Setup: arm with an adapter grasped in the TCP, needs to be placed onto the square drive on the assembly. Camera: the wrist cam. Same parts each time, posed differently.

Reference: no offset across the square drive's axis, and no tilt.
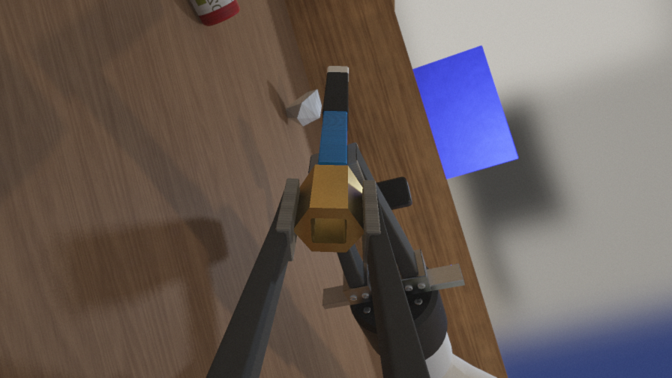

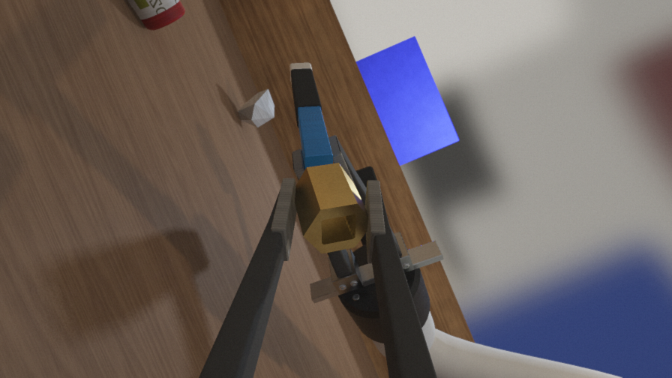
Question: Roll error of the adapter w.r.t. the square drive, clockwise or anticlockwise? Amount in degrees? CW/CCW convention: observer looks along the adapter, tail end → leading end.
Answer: 0 degrees
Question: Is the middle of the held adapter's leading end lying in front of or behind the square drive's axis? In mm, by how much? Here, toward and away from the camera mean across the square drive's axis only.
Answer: 0.0 mm
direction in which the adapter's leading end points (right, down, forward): [-0.25, -0.62, 0.75]

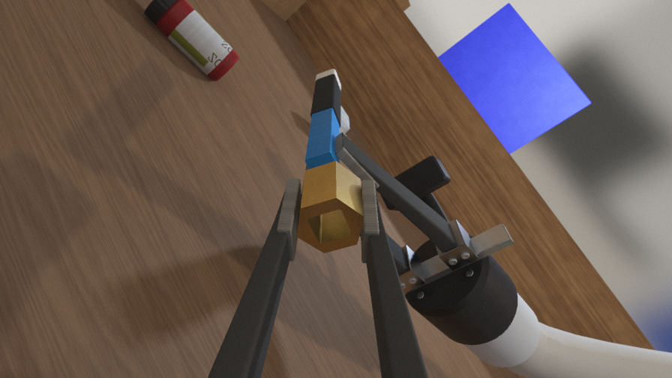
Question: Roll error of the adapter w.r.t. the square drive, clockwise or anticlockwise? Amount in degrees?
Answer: 0 degrees
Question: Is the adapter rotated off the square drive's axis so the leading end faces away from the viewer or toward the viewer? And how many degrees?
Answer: away, 3 degrees
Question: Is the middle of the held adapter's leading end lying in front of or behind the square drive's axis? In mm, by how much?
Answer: behind, 0.2 mm
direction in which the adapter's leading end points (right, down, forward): [-0.01, -0.56, 0.83]

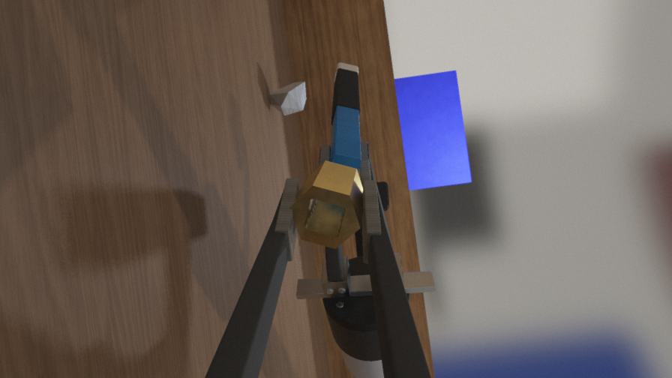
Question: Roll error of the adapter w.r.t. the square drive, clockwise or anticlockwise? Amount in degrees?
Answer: anticlockwise, 1 degree
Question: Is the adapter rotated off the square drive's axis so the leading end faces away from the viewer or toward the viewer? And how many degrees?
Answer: away, 15 degrees
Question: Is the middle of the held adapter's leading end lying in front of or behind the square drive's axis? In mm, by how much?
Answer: behind, 0.9 mm
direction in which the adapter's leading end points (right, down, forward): [0.15, -0.41, 0.90]

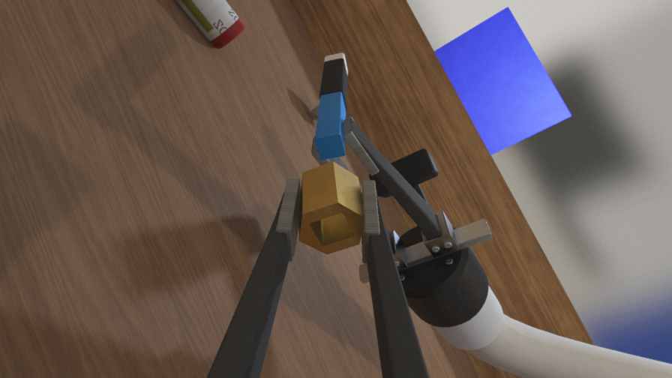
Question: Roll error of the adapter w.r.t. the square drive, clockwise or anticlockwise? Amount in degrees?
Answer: anticlockwise, 8 degrees
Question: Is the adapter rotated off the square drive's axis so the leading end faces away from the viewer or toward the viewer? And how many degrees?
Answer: away, 2 degrees
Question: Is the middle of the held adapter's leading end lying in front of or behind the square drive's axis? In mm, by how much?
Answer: behind, 1.8 mm
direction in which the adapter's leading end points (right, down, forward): [-0.07, -0.61, 0.79]

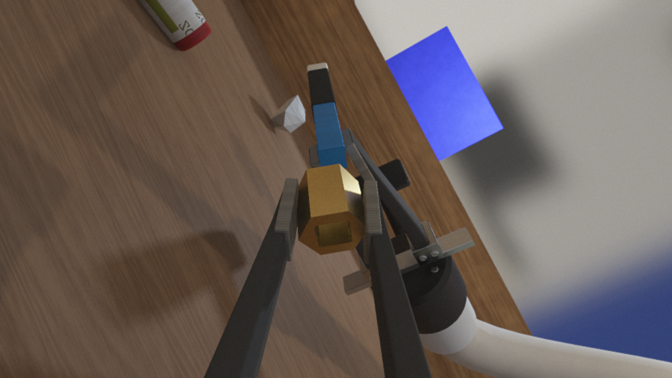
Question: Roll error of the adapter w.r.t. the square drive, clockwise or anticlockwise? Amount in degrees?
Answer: 0 degrees
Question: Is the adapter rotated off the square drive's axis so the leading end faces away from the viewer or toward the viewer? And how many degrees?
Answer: toward, 6 degrees
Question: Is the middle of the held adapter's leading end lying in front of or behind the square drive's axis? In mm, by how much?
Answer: in front, 1.2 mm
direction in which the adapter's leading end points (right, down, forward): [-0.12, -0.69, 0.71]

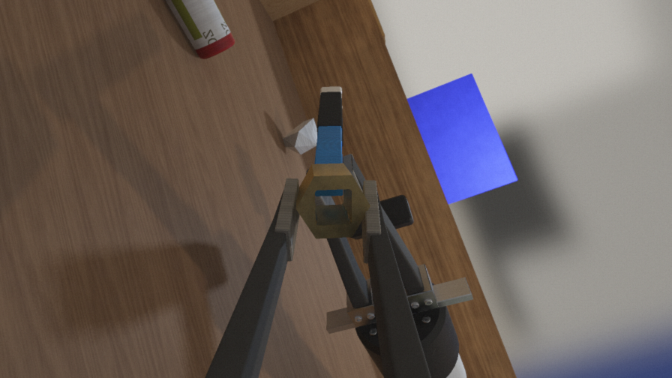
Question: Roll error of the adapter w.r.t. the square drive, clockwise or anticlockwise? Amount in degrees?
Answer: clockwise, 2 degrees
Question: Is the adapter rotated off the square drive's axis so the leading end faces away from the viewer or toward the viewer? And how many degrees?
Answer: away, 21 degrees
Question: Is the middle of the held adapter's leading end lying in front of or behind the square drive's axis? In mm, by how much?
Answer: 0.0 mm
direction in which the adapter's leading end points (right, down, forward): [-0.10, -0.23, 0.97]
